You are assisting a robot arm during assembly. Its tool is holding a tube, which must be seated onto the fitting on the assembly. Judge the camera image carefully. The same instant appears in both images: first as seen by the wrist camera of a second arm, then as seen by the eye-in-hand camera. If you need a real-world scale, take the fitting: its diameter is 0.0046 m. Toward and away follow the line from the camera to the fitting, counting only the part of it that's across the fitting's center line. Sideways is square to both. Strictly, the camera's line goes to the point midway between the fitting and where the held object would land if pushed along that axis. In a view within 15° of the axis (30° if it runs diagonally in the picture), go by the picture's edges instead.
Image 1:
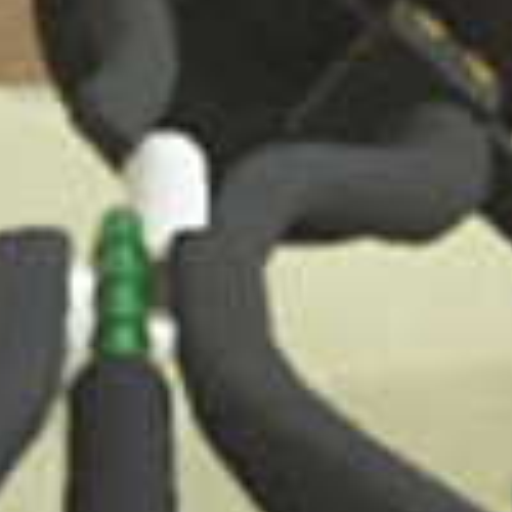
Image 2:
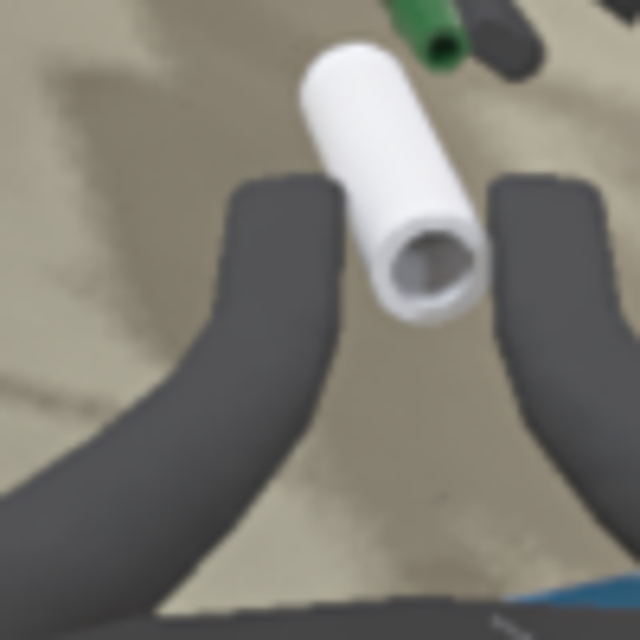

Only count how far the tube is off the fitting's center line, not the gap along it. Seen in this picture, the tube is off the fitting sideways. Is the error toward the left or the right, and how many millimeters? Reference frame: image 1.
Toward the right, 3.4 mm
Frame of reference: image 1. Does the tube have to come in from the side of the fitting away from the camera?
Yes
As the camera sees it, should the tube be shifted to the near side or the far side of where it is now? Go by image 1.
the near side
